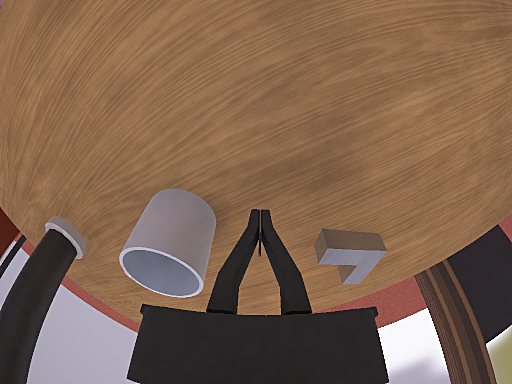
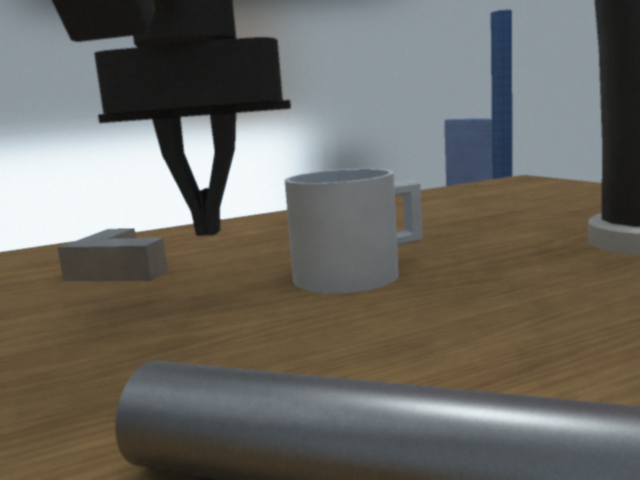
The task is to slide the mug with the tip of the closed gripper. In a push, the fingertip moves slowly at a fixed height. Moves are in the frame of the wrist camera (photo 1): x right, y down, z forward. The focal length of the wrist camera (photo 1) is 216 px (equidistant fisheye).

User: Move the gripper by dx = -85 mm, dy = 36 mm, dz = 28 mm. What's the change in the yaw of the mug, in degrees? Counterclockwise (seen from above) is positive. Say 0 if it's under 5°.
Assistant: 0

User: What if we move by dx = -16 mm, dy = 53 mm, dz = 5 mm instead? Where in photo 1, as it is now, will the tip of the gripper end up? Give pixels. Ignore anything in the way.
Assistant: (240, 279)

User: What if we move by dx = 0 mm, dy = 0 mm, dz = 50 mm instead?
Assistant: (259, 211)

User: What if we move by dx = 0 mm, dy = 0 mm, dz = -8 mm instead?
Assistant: (260, 218)

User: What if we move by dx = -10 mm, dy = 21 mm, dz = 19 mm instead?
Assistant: (248, 238)

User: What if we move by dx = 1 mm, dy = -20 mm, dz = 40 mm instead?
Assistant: (260, 191)

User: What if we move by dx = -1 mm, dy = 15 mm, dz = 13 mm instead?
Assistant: (258, 233)

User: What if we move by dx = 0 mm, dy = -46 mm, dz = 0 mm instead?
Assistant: (260, 156)

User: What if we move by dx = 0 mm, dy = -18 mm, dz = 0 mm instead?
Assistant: (260, 193)
